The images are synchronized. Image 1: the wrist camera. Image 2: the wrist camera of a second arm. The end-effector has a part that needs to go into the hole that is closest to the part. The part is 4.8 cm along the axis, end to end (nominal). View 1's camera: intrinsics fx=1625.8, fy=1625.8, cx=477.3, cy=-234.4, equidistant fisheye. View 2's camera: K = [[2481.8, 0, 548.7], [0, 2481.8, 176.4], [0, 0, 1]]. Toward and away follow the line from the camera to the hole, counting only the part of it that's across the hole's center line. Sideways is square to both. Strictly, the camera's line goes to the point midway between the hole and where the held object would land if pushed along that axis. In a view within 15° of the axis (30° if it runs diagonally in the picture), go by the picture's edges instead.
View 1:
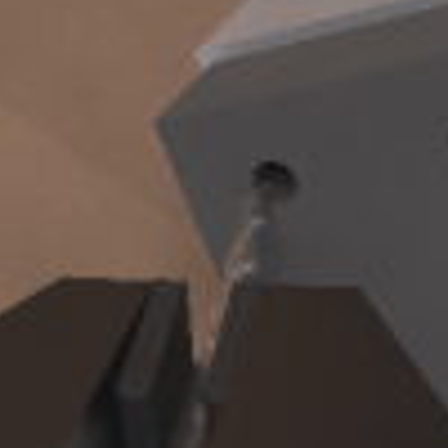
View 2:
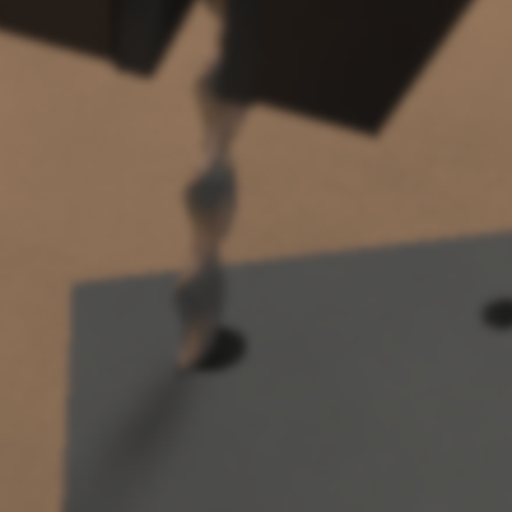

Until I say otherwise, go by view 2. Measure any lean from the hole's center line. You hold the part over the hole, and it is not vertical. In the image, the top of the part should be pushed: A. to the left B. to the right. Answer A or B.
A
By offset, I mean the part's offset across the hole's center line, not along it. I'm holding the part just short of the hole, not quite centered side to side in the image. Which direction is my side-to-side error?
Leftward.
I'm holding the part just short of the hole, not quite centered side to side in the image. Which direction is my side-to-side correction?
Rightward.
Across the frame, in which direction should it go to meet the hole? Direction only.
right
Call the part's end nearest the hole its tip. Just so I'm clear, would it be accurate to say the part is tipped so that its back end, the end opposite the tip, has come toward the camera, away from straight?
Yes
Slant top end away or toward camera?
away
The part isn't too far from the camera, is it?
No, it isn't.
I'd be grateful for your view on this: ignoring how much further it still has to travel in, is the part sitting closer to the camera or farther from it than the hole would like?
closer
